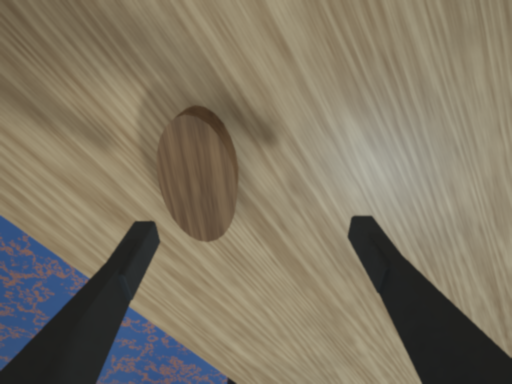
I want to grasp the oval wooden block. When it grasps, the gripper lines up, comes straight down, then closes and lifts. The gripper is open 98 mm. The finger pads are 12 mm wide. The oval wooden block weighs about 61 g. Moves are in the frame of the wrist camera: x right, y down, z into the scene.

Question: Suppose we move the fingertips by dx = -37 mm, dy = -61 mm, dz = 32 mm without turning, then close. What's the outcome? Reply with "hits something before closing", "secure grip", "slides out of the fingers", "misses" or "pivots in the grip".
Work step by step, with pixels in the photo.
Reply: Open fingertips: (119, 128) and (272, 125)
Their height above the table: 10 mm
Way in: clear.
The fingers overlap it by 20 mm from their tips.
Width at the pads: 37 mm
Once gripped, the pads press on it about 25° from head-on.
Weight: about 61 g
Center of mass: (202, 176), 33 mm horizontally from the middle of where it's gripped
The pads can hold that.
Answer: secure grip

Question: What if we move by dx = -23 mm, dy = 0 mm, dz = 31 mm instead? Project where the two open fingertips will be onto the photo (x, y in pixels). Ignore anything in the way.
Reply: (141, 224) and (295, 220)

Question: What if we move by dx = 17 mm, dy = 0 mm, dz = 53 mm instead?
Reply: (209, 220) and (345, 217)
